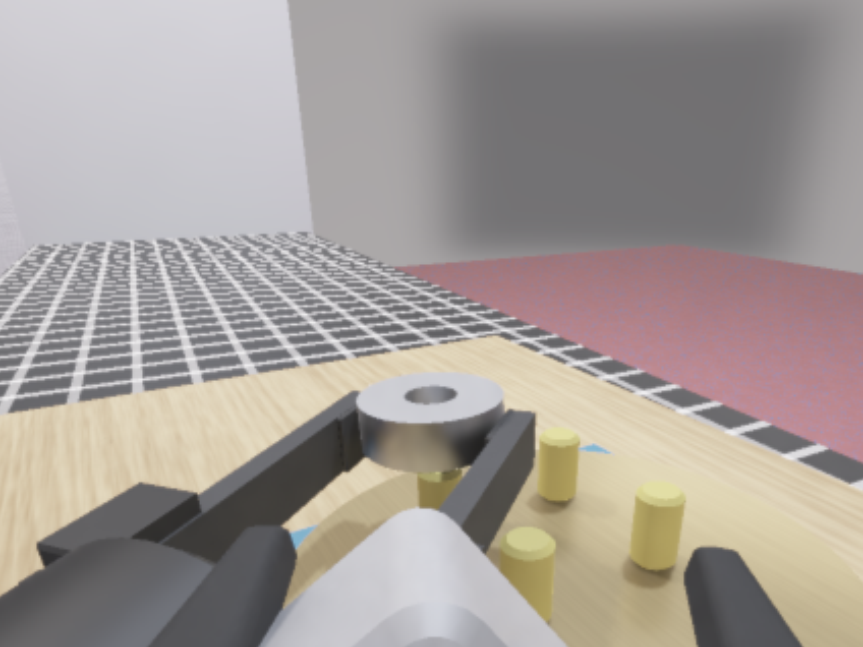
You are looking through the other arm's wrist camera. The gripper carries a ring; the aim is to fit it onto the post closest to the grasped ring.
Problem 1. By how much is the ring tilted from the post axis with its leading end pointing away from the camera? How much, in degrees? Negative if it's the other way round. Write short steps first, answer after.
If it were straight, the ring would be seen about 66° from end-on
It's seen about 66° from end-on
Its rear end leans 66 - 66 = 0°
Answer: 0

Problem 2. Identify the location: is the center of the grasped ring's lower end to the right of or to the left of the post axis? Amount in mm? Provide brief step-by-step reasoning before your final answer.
Leading end at (433, 440), post at (439, 466)
Gap along the axis ≈ 11.1 mm
Pushed straight on, it lands at (434, 467)
Its miss has a component of 4.4 px to the left
Scale that way ≈ 2.64 px/mm
Offset = 4.4 / 2.64 = 1.7 mm
Answer: 1.7 mm left
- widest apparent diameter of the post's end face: 35 px
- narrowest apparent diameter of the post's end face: 16 px
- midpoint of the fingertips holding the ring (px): (442, 426)
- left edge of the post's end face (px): (421, 467)
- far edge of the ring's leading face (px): (433, 414)
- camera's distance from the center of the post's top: 23.7 cm
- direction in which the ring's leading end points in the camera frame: [0.02, 0.91, 0.41]
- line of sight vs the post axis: 63 degrees
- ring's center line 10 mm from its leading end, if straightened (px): (432, 415)
